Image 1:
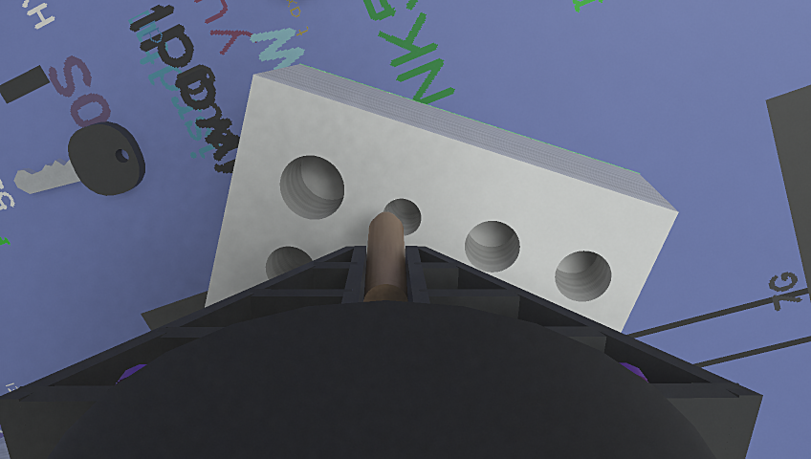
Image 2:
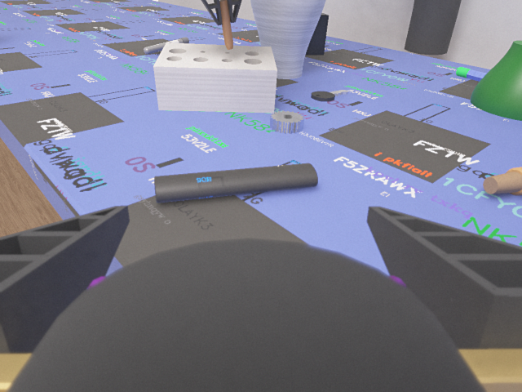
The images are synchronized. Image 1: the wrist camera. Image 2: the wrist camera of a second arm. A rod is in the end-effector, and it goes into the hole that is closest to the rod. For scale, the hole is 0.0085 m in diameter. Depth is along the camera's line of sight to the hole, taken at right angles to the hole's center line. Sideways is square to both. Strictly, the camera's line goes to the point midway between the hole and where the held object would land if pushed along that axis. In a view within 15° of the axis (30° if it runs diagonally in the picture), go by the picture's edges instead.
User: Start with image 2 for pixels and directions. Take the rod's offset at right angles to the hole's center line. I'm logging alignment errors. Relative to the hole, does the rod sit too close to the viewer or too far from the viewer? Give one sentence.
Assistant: It sits too close to the viewer.

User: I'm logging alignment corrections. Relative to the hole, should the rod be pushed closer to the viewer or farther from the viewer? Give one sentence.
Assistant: It should be pushed farther from the viewer.

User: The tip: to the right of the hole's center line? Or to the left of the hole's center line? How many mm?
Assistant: 2.4 mm right

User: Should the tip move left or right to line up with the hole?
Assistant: left

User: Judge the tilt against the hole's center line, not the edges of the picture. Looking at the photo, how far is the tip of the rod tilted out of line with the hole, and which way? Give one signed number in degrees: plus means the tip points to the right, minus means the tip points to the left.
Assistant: 9°

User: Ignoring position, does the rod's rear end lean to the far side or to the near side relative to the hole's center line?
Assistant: far side

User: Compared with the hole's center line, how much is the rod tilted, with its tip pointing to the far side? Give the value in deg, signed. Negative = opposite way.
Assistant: -2

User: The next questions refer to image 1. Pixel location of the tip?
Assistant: (386, 222)

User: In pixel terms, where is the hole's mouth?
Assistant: (401, 217)

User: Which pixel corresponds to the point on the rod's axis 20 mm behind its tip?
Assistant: (386, 265)

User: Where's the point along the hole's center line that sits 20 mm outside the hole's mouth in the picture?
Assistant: (388, 248)

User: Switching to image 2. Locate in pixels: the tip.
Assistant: (230, 48)

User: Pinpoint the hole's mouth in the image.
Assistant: (226, 60)

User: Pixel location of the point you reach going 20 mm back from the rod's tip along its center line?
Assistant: (225, 21)

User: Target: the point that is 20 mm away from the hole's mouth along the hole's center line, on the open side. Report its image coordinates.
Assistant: (226, 33)

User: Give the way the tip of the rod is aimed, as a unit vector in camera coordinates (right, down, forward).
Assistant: [0.11, 0.80, 0.59]

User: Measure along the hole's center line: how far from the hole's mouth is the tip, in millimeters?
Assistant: 9.4 mm

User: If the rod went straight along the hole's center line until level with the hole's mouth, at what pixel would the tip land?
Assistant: (230, 61)

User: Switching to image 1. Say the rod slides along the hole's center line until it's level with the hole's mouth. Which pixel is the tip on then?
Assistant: (392, 209)
